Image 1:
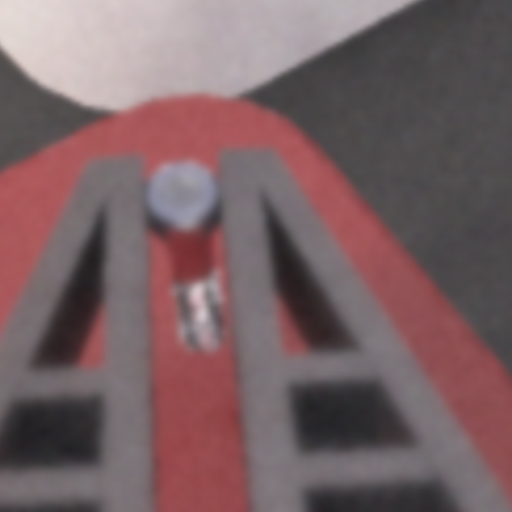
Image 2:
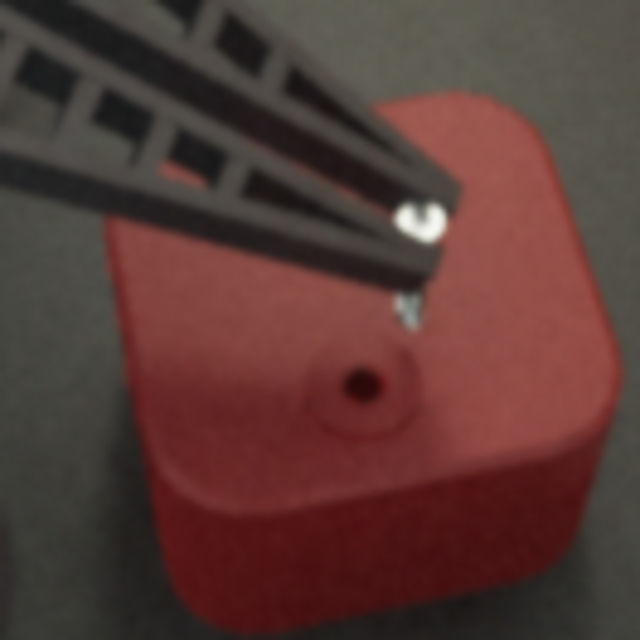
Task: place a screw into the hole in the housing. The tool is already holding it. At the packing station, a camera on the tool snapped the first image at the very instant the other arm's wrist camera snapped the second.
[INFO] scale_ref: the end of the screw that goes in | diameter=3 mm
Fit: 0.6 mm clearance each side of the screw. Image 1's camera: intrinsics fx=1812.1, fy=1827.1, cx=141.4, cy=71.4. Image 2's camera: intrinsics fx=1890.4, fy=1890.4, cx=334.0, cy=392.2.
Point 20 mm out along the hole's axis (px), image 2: (369, 280)
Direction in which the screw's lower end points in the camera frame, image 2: [-0.03, 0.53, 0.85]
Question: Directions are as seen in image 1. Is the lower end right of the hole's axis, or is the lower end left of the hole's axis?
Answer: Left
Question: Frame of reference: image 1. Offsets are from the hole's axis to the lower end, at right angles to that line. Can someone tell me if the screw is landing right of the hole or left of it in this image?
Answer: It's landing left of it.
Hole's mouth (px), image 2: (363, 382)
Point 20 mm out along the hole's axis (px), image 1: (335, 216)
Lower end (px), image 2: (410, 316)
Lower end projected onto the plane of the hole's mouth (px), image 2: (409, 327)
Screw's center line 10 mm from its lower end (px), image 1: (191, 253)
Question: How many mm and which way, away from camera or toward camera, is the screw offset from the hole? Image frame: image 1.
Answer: 2 mm away from the camera.
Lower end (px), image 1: (203, 333)
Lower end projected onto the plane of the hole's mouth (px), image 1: (204, 351)
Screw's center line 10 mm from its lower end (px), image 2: (416, 260)
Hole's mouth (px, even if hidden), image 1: (325, 382)
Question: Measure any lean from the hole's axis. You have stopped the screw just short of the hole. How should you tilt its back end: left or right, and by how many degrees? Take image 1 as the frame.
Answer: Right, 3°
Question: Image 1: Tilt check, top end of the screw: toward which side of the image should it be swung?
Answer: Right
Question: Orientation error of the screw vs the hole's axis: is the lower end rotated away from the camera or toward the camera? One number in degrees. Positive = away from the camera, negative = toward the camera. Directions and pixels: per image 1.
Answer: 0
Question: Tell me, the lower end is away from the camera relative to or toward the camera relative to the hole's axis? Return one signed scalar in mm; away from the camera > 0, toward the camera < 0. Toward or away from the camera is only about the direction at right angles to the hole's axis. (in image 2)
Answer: 7
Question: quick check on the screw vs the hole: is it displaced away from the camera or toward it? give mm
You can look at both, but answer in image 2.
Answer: away from the camera, 7 mm
